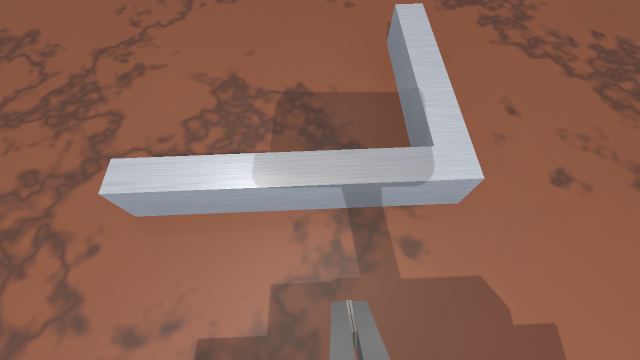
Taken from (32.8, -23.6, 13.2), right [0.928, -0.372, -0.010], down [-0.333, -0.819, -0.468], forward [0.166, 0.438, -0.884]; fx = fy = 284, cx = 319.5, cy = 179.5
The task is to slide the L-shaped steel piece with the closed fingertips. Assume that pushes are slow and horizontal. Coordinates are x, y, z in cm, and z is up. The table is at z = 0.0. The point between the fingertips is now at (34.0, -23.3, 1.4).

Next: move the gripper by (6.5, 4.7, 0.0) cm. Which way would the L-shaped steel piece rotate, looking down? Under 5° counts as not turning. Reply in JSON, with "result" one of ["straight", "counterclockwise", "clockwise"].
{"result": "counterclockwise"}

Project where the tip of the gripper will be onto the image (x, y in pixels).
(429, 156)

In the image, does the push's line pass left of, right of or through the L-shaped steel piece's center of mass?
Right of it

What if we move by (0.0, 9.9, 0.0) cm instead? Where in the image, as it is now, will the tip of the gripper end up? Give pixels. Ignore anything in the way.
(271, 119)

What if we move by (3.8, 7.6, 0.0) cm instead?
(354, 129)
